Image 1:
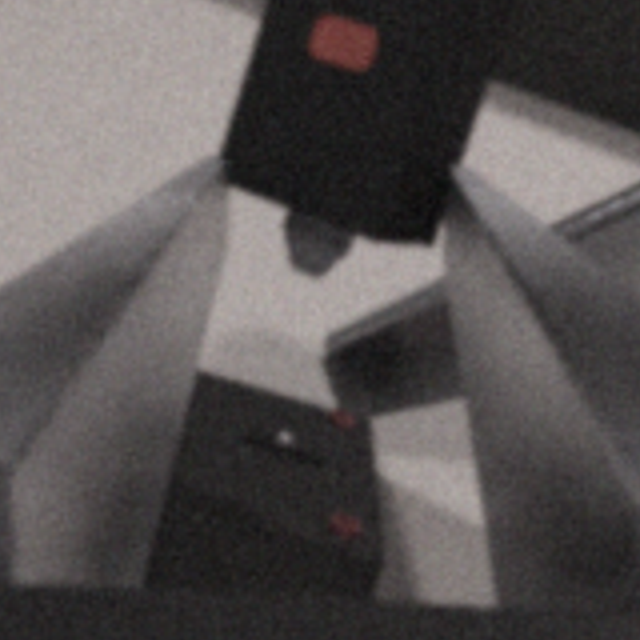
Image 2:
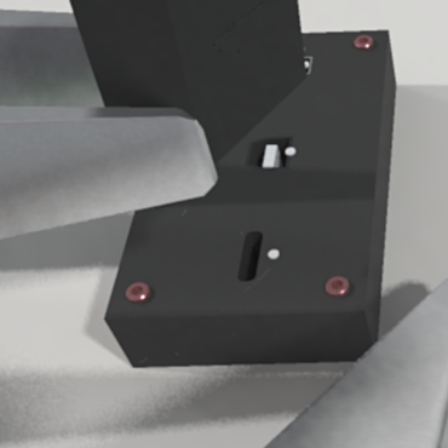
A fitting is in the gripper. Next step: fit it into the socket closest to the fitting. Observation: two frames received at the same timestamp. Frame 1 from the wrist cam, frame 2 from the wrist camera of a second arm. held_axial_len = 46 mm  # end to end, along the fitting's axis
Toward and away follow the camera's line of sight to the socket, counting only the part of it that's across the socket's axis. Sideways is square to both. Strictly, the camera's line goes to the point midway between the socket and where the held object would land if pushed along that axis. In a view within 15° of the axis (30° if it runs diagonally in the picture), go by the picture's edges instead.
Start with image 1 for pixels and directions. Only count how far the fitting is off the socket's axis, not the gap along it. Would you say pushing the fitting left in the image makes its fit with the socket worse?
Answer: Yes
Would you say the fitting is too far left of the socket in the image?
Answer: Yes
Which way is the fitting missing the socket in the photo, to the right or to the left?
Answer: It's missing it to the left.
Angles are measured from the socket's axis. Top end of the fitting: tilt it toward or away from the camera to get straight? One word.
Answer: toward
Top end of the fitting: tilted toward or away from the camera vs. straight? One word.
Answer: away
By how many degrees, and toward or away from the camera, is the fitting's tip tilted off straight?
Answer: 6 degrees, toward the camera.
